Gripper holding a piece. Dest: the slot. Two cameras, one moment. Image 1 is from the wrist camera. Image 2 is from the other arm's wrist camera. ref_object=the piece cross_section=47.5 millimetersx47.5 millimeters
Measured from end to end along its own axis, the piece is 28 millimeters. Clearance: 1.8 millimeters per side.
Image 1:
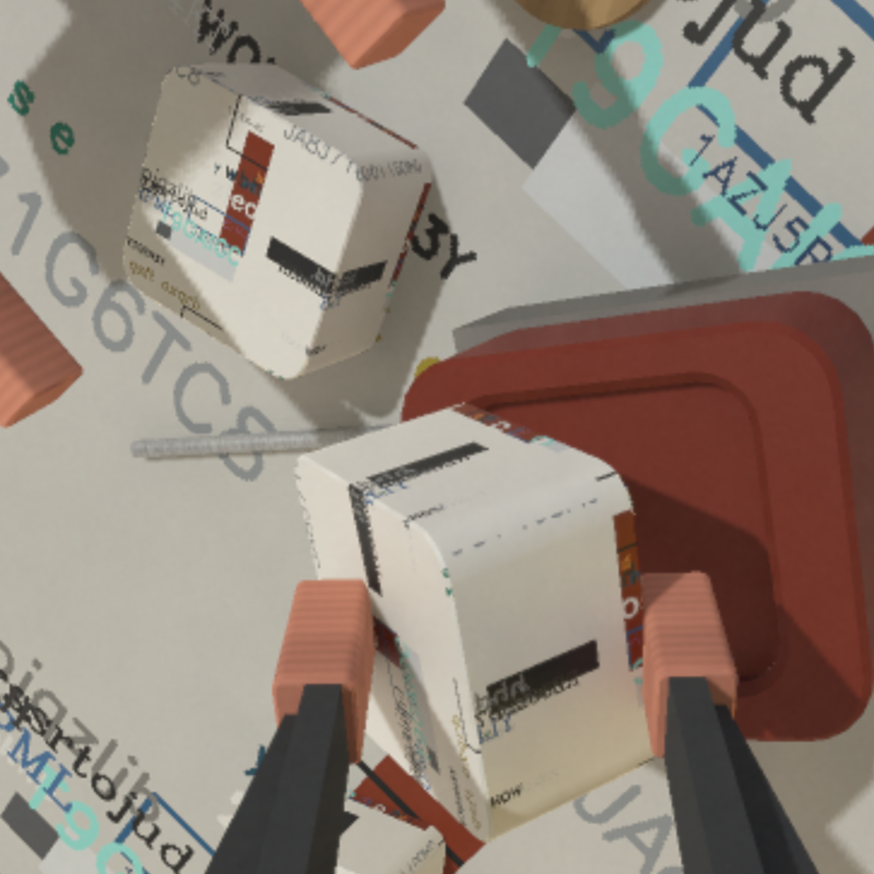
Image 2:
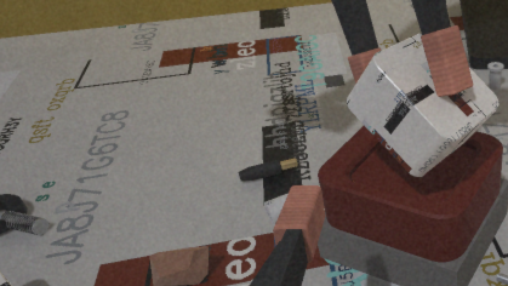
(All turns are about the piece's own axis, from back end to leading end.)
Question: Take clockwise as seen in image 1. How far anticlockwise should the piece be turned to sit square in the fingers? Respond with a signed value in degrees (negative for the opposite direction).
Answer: -13
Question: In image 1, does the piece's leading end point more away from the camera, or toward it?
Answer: away
